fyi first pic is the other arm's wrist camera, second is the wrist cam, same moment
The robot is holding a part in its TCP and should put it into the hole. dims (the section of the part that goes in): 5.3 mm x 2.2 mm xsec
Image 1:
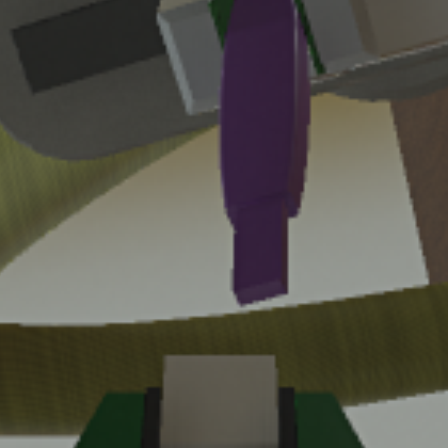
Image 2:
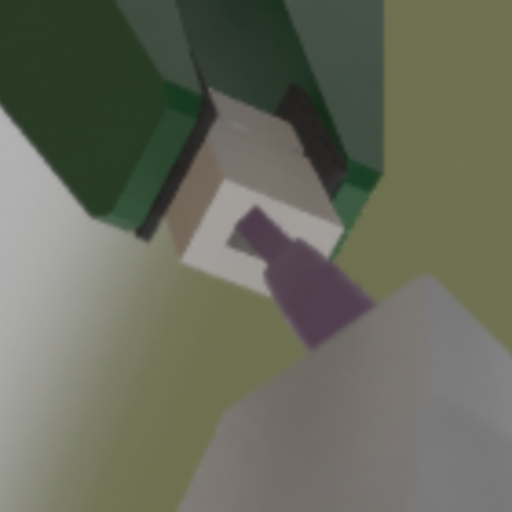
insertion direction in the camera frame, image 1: [0.00, 0.55, -0.83]
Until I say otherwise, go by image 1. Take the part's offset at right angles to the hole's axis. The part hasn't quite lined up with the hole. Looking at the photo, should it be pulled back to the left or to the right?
It should be pulled back to the left.
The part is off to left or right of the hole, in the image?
Right
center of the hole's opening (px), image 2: (263, 244)
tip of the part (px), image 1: (260, 293)
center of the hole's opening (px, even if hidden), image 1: (220, 388)
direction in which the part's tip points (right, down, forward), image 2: [-0.34, -0.25, 0.91]
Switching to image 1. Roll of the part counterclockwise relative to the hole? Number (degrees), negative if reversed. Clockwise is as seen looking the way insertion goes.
-20
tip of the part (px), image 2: (269, 237)
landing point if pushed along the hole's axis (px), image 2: (243, 178)
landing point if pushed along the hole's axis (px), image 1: (261, 350)
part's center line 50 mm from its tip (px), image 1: (266, 30)
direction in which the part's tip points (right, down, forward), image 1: [-0.03, 0.68, -0.73]
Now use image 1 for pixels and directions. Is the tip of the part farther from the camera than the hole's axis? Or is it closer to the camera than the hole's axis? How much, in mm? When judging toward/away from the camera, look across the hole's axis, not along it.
closer, 4.3 mm
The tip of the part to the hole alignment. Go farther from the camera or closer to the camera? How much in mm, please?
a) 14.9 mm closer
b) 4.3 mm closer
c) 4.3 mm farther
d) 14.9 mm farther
c
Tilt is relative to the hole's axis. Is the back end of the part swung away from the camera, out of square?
No
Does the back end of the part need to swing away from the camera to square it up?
Yes
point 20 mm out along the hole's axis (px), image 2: (314, 364)
